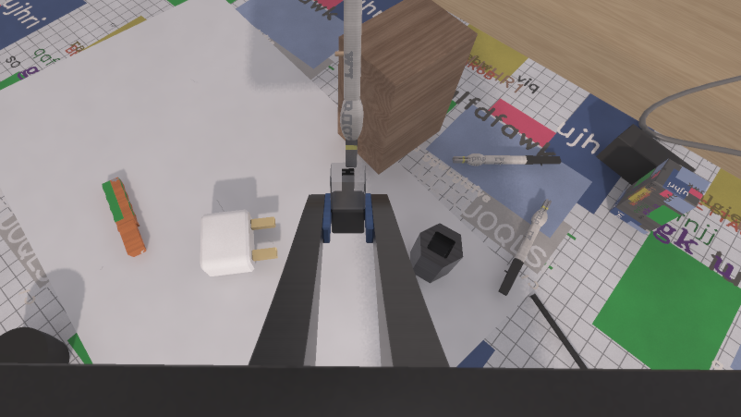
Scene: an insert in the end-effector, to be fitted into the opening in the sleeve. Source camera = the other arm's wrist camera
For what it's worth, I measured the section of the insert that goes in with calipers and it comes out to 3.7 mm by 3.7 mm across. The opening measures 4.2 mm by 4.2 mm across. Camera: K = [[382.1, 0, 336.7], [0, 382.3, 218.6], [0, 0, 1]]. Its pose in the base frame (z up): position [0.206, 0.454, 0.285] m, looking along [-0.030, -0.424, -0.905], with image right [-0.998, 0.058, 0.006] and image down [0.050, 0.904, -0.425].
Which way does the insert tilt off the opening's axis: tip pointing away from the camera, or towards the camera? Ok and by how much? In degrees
towards, 2°
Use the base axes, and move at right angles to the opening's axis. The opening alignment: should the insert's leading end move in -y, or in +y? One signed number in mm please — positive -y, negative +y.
-1.8
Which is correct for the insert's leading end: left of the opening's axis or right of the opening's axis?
right
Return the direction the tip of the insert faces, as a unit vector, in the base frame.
[0.01, 0.45, -0.89]
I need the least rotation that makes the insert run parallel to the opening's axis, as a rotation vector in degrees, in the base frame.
[-2, 0, 0]
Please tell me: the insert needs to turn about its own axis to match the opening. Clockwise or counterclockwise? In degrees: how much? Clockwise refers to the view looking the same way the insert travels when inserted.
Can't tell exactly from this view: somewhere between 13° clockwise and 26° counterclockwise. A closer look or another angle would help.
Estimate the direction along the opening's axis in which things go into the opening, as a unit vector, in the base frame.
[0.00, 0.41, -0.91]
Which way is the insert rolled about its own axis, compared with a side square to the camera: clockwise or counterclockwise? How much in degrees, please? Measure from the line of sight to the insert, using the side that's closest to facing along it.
Unclear from this view: probably between 12° clockwise and 27° counterclockwise. I'd look again from closer, or from another side.
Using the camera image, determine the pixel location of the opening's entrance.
(347, 171)
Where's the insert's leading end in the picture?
(351, 165)
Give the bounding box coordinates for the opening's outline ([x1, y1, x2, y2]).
[341, 168, 354, 175]
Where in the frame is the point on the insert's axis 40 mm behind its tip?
(352, 39)
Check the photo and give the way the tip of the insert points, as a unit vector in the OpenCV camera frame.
[0.02, 0.79, 0.62]
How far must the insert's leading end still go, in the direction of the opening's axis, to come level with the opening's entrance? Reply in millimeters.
1.4 mm
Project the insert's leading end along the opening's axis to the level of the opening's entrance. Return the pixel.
(351, 168)
